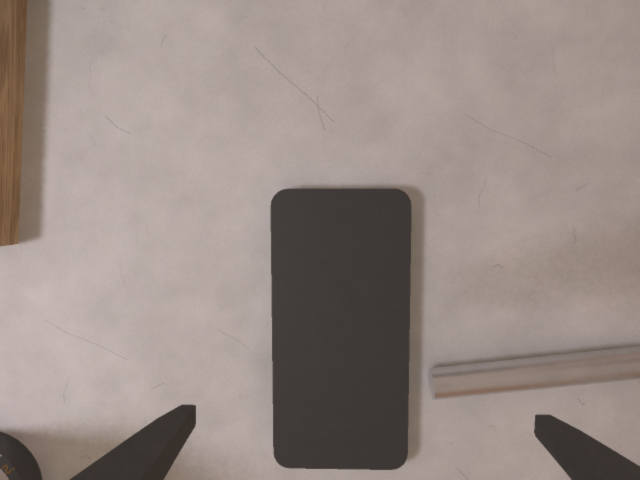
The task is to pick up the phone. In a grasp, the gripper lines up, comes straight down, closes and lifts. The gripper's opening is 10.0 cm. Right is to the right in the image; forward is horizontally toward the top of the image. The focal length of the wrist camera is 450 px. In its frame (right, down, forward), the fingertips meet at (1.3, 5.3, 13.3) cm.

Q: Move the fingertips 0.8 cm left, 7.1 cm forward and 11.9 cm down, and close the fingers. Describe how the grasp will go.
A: A finger catches its edge, and pushes it aside.

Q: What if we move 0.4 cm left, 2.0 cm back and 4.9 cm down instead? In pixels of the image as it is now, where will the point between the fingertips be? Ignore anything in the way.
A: (345, 407)

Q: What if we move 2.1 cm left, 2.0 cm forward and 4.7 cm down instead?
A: (303, 312)

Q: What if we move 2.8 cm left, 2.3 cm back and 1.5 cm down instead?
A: (276, 461)

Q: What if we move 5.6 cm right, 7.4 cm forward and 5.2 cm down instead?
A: (499, 176)

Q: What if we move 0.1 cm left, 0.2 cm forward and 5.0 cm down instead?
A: (352, 355)
